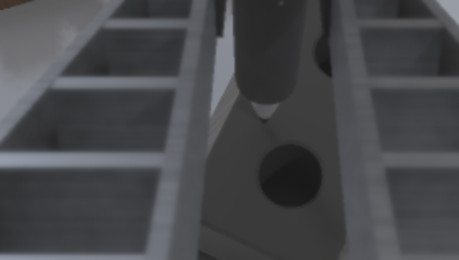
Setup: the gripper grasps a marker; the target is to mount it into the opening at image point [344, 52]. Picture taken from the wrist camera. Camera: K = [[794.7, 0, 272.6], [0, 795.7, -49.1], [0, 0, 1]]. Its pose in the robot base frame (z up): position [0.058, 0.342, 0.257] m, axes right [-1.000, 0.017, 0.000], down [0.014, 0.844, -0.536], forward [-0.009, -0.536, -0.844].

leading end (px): [264, 120]
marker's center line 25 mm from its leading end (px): [266, 80]
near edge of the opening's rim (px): [342, 79]
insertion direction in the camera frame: [0.00, 0.54, 0.84]
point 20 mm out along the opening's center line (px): [350, 15]
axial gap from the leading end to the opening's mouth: 1.0 mm
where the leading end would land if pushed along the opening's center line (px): [264, 122]

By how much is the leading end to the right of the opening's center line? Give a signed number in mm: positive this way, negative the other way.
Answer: -18.1

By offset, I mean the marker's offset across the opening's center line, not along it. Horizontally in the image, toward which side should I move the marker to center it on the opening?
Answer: The right.

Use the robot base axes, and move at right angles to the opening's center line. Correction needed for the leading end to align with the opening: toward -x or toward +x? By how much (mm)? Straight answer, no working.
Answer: -x, 20.4 mm

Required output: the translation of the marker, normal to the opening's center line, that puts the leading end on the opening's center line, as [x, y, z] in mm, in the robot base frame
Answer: [-20.4, -18.2, 0.0]

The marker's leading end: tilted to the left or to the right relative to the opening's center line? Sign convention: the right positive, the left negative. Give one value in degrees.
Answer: -2

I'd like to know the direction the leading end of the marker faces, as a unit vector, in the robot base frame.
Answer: [0.03, -0.02, -1.00]

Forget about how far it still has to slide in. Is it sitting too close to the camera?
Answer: Yes

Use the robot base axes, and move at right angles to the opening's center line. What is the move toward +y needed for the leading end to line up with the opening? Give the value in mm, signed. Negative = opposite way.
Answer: -18.2
